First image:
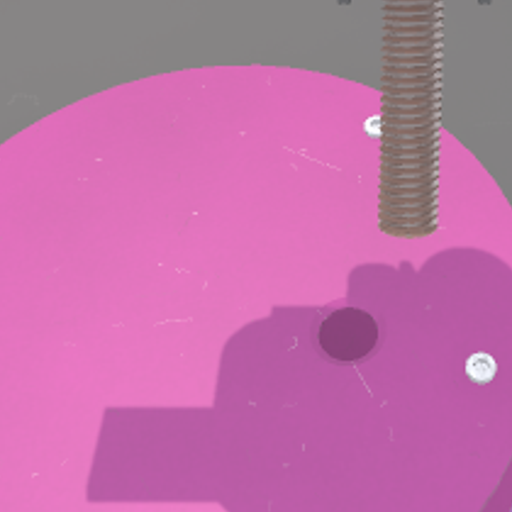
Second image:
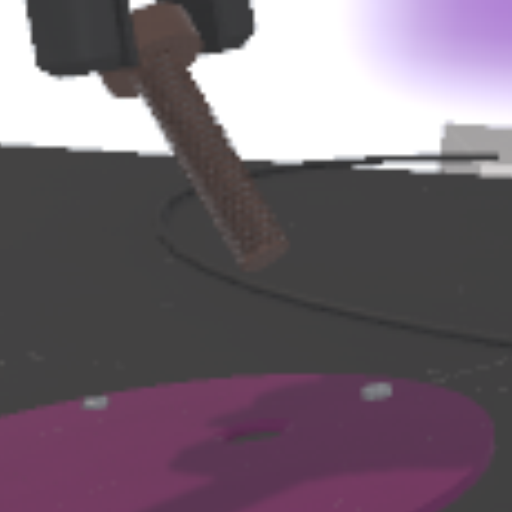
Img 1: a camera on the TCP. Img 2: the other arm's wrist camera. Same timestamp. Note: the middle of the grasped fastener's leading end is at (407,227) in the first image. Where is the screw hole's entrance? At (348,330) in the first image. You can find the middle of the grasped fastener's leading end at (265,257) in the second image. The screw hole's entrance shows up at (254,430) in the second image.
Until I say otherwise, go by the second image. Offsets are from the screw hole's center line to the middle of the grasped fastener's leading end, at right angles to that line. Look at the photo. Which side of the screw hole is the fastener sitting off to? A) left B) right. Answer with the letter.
B

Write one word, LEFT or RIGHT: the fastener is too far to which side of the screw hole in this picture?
RIGHT

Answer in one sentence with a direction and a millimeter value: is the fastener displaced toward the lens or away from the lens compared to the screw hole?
It is displaced 7 mm away from the lens.

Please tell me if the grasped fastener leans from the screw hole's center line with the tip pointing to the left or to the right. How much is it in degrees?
right, 19.9°
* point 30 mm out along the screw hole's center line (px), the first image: (337,196)
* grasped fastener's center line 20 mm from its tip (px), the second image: (196,138)

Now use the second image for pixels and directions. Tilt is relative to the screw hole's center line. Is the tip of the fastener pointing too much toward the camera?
Yes

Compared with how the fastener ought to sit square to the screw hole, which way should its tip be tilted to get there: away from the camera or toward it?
Away from the camera
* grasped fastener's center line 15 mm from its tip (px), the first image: (410,114)
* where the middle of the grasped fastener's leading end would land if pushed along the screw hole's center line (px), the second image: (290,411)
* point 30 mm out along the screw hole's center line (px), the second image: (218,210)
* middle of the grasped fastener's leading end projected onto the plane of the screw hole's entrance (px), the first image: (408,321)

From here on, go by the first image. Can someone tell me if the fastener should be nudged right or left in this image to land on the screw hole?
It should be nudged left.

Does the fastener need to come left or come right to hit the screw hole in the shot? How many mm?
Left, 9 mm
